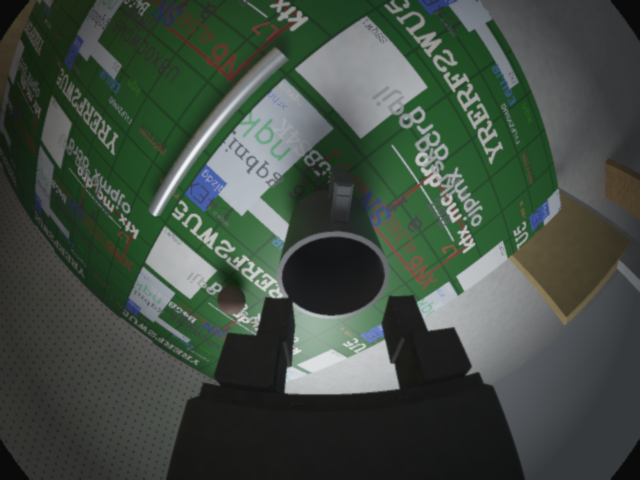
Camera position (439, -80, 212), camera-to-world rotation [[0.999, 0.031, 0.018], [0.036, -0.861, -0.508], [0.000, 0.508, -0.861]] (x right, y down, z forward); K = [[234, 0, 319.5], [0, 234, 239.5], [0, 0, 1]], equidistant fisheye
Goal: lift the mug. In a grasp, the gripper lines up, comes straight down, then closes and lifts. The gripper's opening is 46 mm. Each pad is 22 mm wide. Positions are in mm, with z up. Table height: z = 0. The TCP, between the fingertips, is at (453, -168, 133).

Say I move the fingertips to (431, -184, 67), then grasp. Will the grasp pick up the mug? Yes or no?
Yes
